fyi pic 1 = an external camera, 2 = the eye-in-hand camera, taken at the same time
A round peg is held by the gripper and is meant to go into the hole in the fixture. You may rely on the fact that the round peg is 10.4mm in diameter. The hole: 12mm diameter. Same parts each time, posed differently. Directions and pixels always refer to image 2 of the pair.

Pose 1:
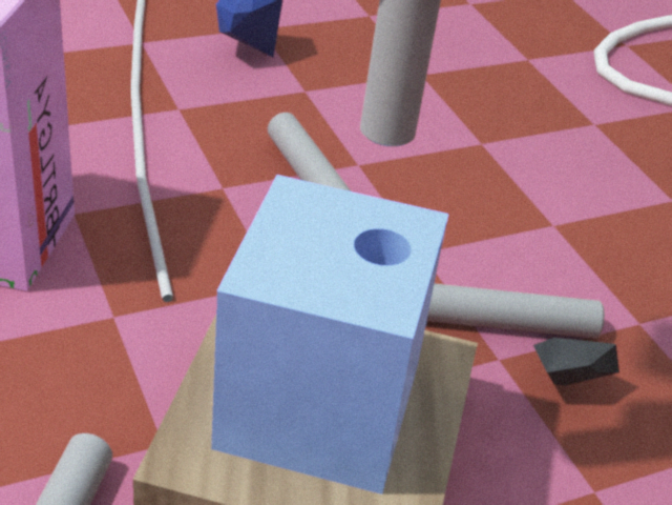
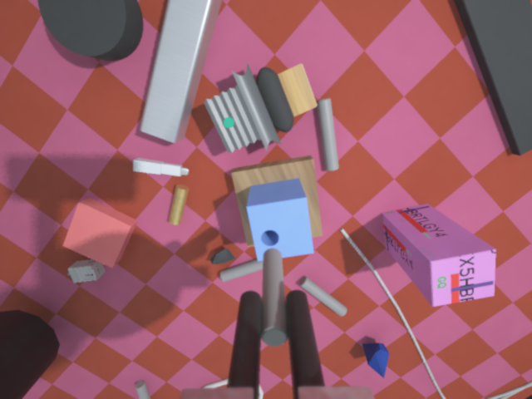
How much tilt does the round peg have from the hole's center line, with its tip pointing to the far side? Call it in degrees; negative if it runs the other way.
-4
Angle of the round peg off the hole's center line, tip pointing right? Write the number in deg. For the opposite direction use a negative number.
0
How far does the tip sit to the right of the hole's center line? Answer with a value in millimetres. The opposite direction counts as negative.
1.2
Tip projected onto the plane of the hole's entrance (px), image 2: (271, 231)
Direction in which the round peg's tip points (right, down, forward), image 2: [0.01, -0.40, 0.92]

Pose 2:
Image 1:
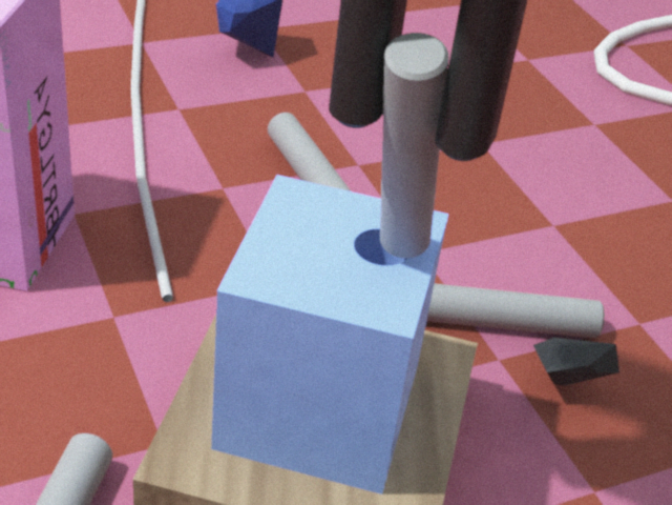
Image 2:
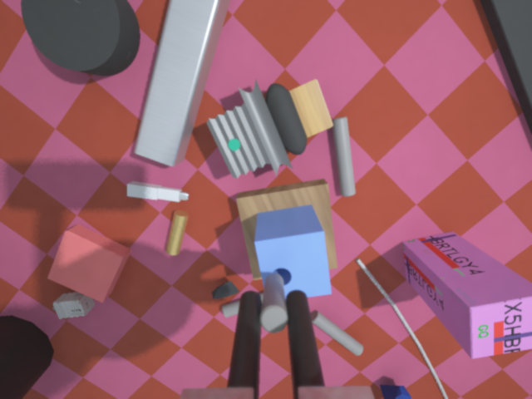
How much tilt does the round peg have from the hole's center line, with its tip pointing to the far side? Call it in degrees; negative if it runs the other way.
19
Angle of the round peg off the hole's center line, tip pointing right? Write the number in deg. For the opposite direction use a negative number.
0
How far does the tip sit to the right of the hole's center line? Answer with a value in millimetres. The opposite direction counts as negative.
-4.2
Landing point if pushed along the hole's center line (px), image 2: (274, 279)
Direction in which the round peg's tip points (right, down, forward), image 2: [0.03, 0.03, 1.00]
